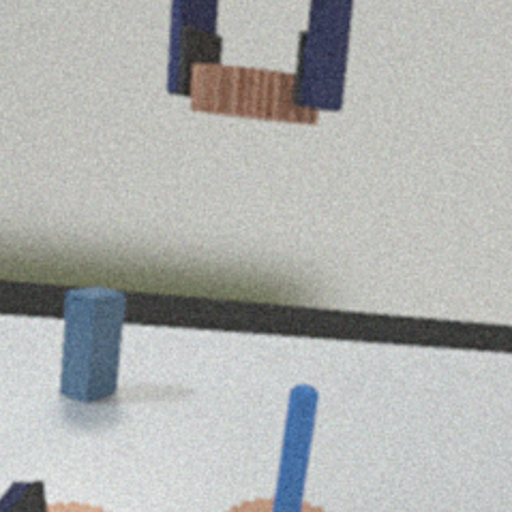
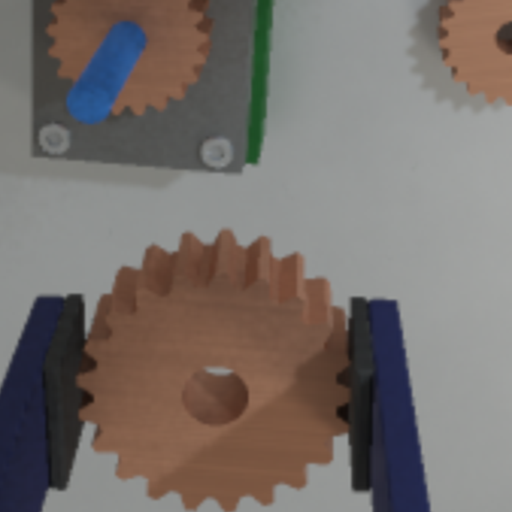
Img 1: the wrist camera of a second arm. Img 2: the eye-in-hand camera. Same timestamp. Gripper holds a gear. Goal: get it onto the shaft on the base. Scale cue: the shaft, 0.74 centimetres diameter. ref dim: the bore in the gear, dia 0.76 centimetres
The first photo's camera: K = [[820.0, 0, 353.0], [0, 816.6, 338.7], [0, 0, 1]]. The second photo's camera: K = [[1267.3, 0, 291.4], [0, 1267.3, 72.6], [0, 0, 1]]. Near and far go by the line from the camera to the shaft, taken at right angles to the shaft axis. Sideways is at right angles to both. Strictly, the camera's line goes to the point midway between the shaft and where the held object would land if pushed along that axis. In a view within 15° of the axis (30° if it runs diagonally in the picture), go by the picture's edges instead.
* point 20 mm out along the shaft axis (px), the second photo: [59, 151]
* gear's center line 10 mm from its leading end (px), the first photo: [258, 76]
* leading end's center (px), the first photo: [254, 118]
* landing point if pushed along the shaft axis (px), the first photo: [225, 352]
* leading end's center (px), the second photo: [220, 346]
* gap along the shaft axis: 61.6 mm
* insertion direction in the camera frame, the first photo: [-0.16, 0.96, 0.24]
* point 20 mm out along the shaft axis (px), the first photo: [317, 308]
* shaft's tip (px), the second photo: [87, 105]
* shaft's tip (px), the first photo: [305, 386]
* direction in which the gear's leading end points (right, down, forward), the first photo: [-0.11, 0.97, 0.22]
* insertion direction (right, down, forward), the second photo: [0.05, -0.32, 0.95]
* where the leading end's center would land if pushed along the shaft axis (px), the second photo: [260, 154]

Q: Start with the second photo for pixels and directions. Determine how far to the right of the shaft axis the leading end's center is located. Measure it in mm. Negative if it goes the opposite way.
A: +29.8

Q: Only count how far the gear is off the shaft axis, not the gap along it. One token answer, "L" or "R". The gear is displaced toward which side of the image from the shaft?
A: R
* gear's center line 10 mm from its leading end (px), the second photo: [215, 392]

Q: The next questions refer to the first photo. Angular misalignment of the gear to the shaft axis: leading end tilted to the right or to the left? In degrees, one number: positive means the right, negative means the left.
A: +3

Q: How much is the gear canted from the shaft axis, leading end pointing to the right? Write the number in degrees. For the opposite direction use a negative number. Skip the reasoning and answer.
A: +3
